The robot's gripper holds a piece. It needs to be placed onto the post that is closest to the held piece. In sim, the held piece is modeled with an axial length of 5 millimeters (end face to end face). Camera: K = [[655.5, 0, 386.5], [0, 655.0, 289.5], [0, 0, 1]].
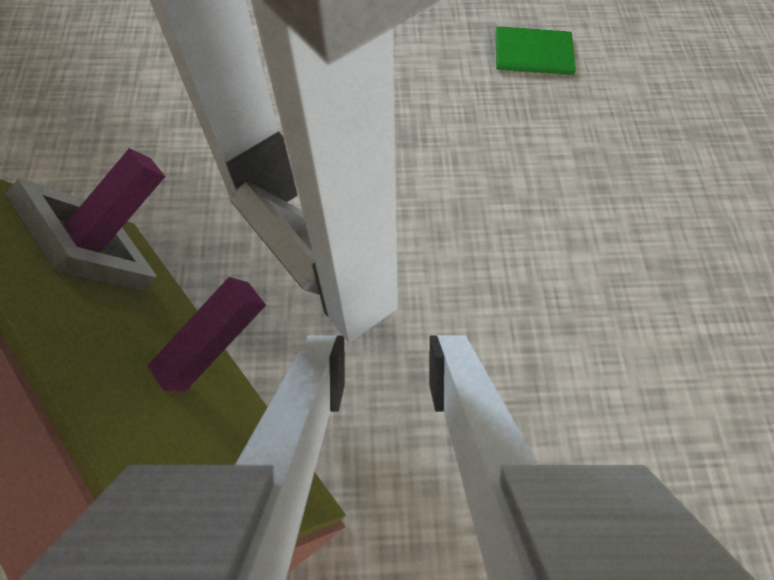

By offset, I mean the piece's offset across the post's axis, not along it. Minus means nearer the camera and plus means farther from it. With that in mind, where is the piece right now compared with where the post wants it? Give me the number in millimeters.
+5 mm

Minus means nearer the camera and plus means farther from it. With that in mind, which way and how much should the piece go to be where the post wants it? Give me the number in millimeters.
-5 mm

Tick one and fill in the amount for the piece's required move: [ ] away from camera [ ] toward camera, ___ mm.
Toward camera, 5 mm

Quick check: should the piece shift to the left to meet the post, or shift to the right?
It should shift to the left.

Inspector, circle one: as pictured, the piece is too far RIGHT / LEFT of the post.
Right

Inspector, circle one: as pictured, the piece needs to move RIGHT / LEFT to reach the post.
Left
